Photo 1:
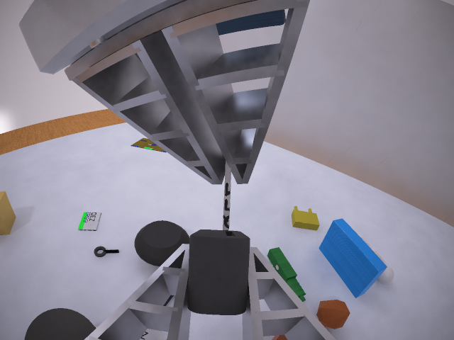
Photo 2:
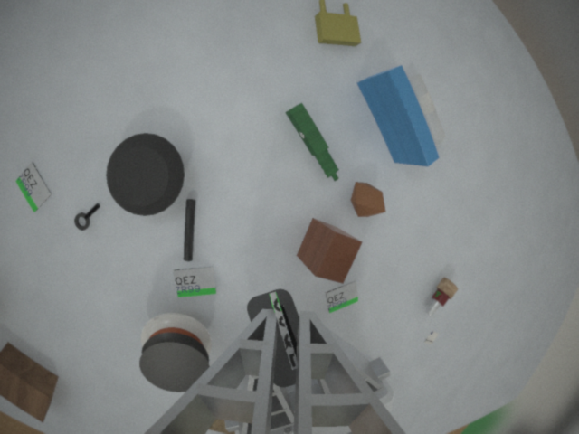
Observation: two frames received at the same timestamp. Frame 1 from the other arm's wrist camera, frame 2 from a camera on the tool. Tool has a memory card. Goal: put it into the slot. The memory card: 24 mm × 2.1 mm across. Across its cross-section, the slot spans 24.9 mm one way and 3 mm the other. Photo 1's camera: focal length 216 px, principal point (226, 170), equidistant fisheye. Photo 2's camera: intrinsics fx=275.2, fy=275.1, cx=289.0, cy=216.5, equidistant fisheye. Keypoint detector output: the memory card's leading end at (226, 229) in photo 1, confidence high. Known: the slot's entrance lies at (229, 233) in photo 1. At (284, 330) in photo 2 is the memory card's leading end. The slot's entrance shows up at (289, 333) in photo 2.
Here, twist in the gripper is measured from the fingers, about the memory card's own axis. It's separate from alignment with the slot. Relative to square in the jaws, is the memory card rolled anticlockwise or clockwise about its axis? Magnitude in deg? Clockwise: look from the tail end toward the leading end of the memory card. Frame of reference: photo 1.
Anticlockwise, 20°
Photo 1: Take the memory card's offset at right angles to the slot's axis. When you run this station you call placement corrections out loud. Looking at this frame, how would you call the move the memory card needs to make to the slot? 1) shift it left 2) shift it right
2
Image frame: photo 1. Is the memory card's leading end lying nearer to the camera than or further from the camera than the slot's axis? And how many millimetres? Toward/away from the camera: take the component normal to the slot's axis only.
Further, 2.0 mm
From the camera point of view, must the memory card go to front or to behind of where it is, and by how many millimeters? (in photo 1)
To front, 2.0 mm
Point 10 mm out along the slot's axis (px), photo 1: (230, 208)
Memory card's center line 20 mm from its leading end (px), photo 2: (284, 330)
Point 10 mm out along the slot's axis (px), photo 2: (290, 334)
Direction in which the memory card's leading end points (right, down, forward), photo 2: [-0.01, 0.39, 0.92]
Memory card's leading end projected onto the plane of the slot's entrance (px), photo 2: (284, 330)
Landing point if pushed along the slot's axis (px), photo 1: (226, 232)
